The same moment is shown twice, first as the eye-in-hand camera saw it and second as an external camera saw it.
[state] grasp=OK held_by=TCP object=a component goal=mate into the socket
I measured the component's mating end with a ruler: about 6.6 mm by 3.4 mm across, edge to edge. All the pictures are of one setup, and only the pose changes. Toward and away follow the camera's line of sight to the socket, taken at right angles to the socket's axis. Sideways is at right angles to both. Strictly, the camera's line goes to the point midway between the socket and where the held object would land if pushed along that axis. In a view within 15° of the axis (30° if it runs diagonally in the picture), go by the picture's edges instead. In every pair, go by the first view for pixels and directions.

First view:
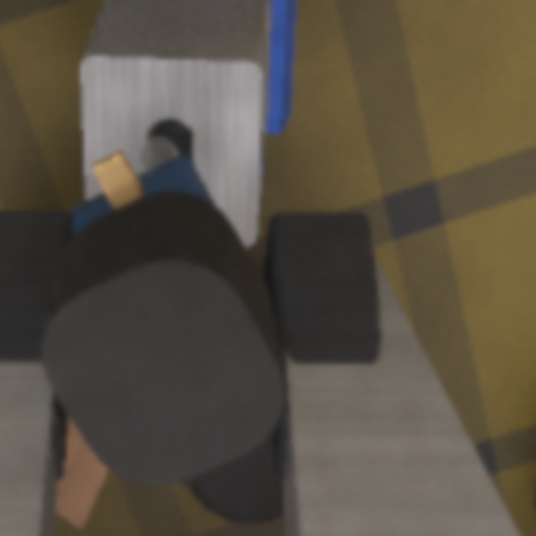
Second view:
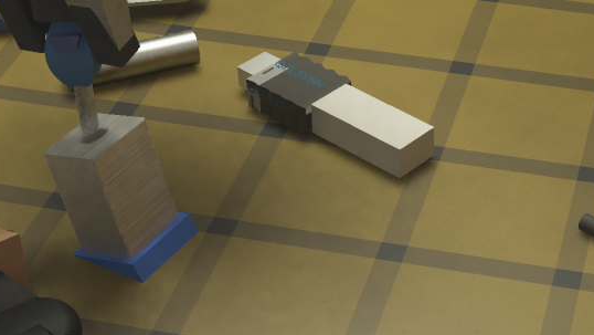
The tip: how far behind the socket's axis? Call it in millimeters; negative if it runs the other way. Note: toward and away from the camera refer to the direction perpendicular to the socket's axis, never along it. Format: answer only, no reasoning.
0.3
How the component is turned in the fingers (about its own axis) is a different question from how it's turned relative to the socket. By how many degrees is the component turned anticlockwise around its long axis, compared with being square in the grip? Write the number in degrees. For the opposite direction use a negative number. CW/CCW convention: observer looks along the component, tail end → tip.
28
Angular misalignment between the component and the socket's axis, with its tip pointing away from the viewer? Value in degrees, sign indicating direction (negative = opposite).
9
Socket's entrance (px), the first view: [171, 155]
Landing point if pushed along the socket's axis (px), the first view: [168, 156]
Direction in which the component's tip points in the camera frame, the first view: [0.01, -0.43, 0.90]

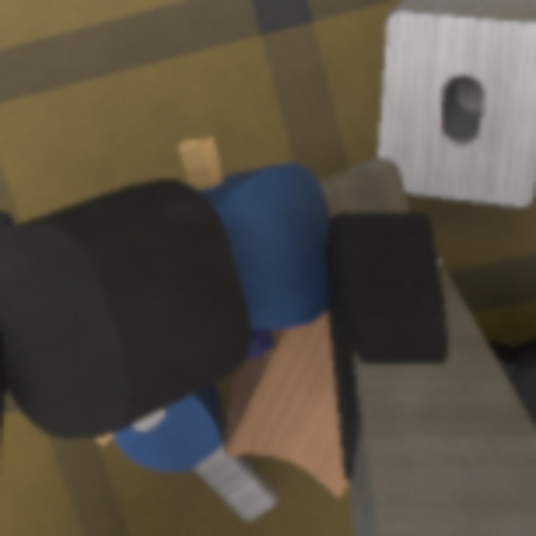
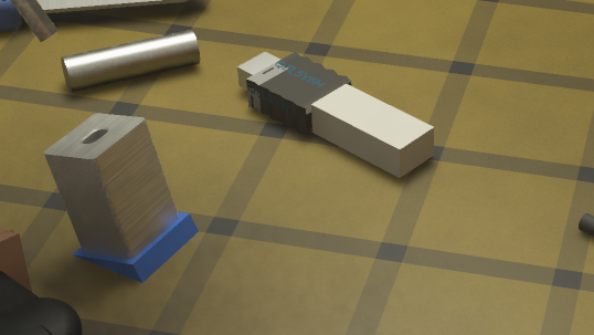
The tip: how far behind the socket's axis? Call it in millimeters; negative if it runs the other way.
1.1
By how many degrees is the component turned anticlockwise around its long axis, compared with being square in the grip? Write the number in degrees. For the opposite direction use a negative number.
22
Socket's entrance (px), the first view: [461, 110]
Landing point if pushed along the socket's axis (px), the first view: [437, 109]
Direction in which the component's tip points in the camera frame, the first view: [0.69, -0.30, 0.66]

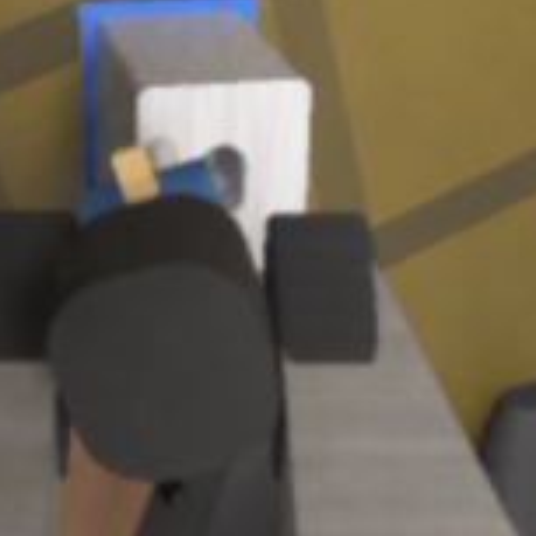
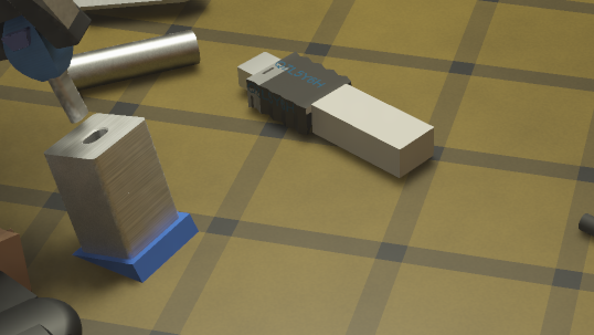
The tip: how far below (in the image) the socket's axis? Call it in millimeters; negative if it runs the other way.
-3.1
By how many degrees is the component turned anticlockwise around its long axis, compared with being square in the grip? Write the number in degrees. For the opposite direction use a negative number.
18
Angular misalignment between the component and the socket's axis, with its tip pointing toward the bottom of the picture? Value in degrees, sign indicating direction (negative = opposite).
-1
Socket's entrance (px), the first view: [223, 182]
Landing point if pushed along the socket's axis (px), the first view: [161, 156]
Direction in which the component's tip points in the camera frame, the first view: [0.01, -0.43, 0.90]

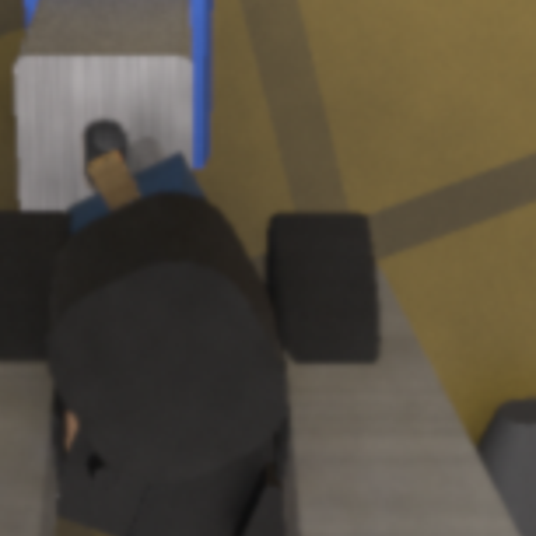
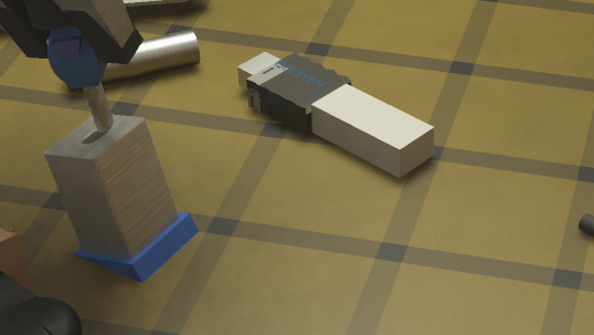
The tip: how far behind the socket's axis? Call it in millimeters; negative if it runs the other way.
-0.5
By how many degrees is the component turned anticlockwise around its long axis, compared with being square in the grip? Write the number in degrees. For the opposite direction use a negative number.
28
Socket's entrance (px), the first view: [105, 156]
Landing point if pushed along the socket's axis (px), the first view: [154, 155]
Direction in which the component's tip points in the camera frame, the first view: [-0.02, -0.43, 0.90]

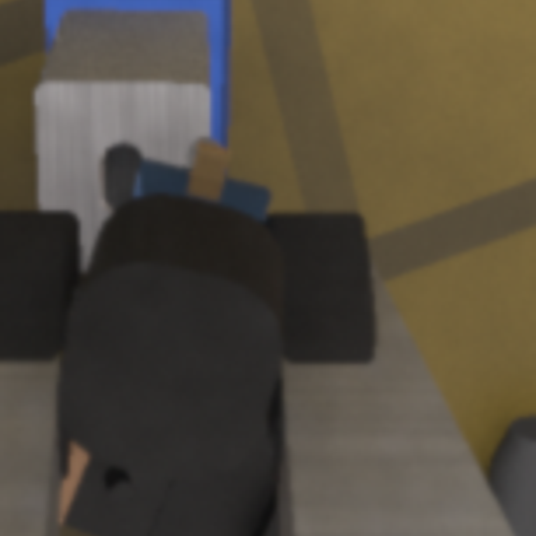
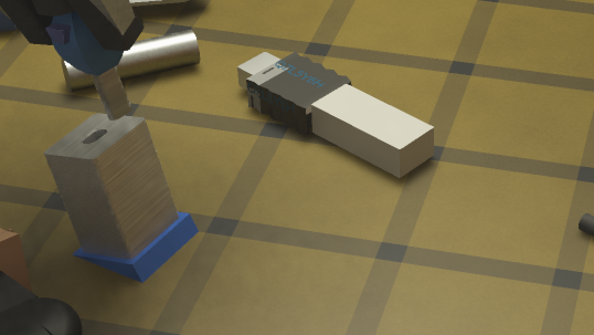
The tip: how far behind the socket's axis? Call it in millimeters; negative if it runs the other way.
-3.7
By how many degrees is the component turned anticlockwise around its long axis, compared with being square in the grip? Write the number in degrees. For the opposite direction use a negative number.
-12
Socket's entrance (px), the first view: [123, 180]
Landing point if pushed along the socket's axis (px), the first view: [201, 150]
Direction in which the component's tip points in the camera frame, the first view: [0.09, -0.42, 0.90]
